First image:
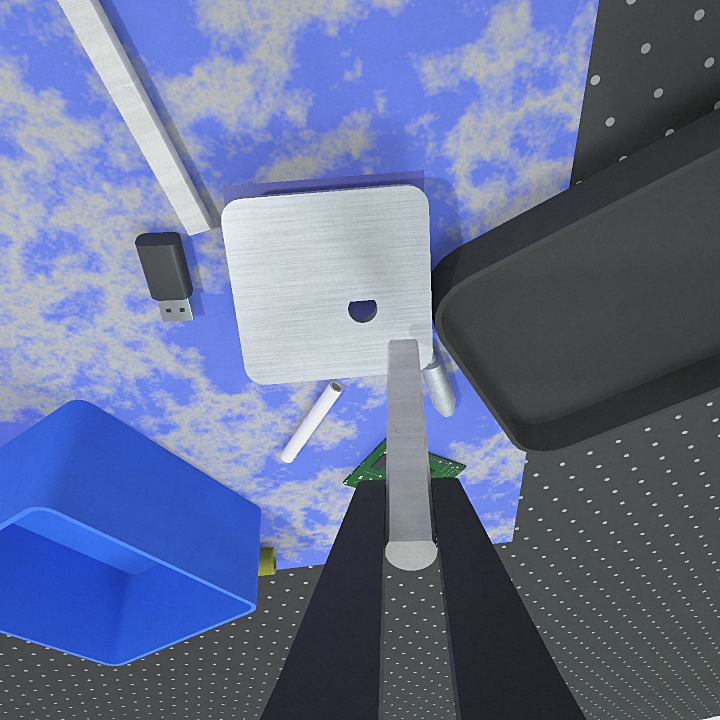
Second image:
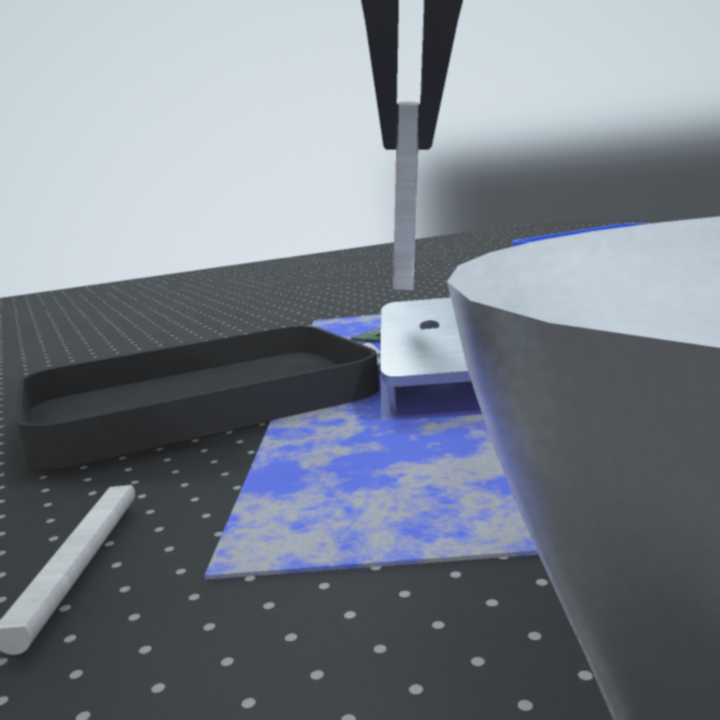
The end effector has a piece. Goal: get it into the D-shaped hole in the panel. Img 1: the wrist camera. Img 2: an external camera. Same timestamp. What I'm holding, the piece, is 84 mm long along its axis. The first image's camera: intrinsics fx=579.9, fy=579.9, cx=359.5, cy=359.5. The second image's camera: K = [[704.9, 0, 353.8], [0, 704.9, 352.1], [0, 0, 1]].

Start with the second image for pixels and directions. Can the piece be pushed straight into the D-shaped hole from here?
Not yet. Swing the piece's tail end 6 deg left and 6 deg to the near side, pivoting on its tip. Move the piece 11.1 mm right and 8.1 mm to the near side. Then push it straight in.
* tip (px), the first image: (403, 347)
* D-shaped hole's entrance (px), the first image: (362, 308)
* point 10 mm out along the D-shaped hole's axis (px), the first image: (364, 318)
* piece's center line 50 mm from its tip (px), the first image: (406, 442)
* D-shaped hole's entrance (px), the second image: (429, 325)
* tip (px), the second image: (403, 287)
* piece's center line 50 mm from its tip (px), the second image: (406, 183)
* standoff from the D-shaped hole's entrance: 17.7 mm
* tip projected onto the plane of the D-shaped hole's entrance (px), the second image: (405, 318)
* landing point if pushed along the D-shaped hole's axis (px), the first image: (396, 328)

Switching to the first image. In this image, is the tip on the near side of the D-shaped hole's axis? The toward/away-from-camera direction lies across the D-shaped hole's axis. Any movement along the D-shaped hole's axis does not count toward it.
no
